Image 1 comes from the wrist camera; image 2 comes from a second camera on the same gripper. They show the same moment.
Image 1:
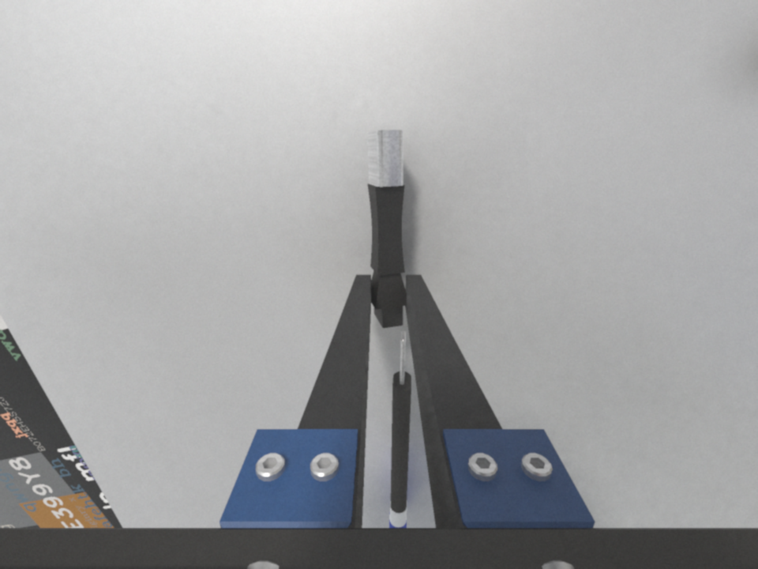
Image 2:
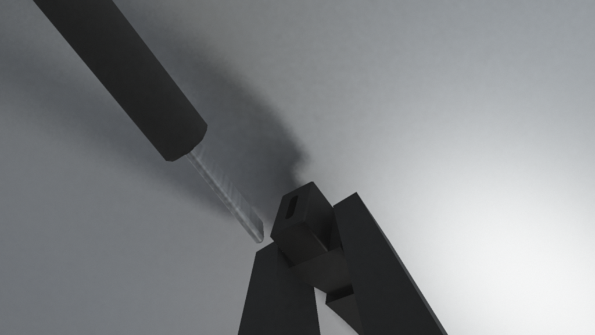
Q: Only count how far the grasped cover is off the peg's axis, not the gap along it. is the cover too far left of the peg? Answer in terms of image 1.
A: yes
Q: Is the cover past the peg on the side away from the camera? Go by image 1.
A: Yes
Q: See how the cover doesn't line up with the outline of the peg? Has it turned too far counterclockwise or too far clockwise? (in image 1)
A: counterclockwise
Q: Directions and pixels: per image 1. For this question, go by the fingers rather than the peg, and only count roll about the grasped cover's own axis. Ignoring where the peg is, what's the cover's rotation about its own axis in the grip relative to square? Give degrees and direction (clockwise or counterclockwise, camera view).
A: 15° counterclockwise
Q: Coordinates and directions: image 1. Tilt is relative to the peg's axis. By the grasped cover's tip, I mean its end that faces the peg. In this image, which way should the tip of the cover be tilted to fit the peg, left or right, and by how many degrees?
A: Left, 2 degrees
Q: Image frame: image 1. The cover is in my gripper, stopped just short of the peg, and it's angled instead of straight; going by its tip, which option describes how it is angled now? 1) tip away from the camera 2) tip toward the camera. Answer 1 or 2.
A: 2
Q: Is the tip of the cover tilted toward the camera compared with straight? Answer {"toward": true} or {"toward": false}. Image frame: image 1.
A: {"toward": true}
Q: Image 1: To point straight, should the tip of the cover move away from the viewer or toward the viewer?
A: away
